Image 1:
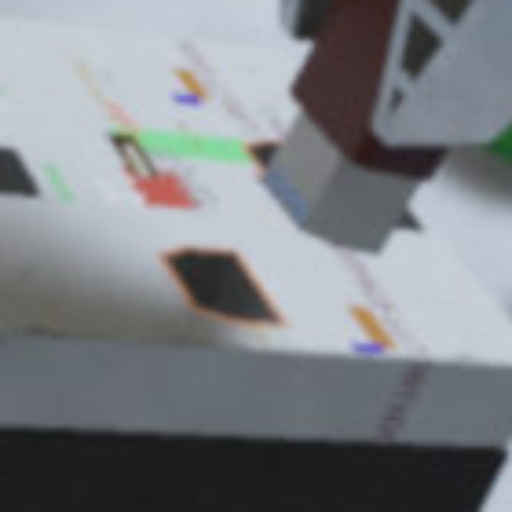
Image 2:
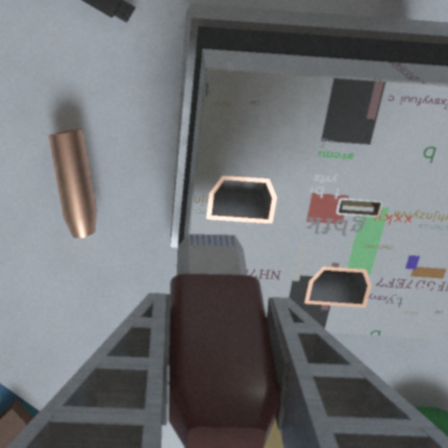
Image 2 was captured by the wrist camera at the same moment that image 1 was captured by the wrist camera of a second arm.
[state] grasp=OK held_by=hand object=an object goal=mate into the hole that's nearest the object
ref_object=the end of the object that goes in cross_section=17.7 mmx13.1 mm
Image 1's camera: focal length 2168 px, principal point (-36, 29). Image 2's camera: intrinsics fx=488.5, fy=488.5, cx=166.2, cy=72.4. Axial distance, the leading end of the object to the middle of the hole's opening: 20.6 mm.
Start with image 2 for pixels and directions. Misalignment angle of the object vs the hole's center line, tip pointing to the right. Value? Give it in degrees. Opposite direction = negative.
+1
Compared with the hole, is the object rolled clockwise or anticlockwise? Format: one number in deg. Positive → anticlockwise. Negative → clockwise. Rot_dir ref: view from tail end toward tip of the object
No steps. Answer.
+3
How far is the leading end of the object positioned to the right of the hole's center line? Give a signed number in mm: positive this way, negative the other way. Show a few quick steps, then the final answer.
Tip at (210, 250), hole at (242, 199)
Gap along the axis ≈ 20.6 mm
Pushed straight in, it lands at (205, 204)
Its miss has a component of 37.0 px to the left
Scale that way ≈ 3.25 px/mm
Offset = 37.0 / 3.25 = 11.4 mm
Final answer: -11.4
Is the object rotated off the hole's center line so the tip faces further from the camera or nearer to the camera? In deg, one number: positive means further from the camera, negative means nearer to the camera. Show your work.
If it were straight, the object would be seen about 41° from end-on
It's seen about 49° from end-on
Its tail end leans 49 - 41 = 8° further from the camera, so its tip points nearer to the camera
Final answer: -8
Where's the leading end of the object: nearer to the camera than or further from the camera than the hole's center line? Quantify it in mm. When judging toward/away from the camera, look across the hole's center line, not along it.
further, 0.1 mm
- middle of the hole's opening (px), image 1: (219, 284)
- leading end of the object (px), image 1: (313, 214)
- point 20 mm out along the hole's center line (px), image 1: (264, 174)
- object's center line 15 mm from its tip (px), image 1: (362, 127)
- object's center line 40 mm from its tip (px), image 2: (223, 412)
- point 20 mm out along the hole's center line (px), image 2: (251, 244)
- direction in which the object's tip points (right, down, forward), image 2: [0.01, -0.48, 0.88]
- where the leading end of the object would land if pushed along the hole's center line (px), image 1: (264, 330)
